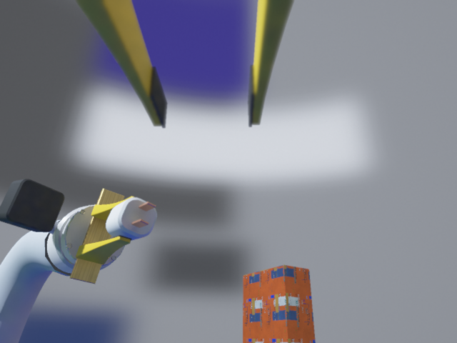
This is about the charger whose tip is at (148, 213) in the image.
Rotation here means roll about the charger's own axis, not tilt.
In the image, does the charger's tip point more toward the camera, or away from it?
toward

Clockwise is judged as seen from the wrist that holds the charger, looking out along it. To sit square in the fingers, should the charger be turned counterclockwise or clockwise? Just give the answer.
clockwise

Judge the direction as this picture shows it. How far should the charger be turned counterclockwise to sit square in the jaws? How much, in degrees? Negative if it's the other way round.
+5.9

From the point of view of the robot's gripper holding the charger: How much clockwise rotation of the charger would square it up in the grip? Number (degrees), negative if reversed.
+5.9
